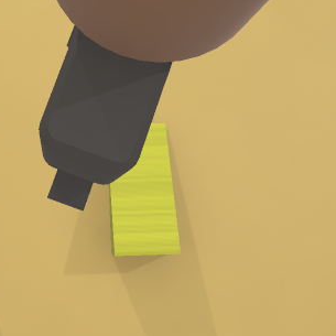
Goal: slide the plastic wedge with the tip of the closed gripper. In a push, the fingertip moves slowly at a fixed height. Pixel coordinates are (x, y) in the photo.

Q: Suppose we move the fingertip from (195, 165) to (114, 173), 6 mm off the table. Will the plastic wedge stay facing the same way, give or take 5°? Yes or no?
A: No
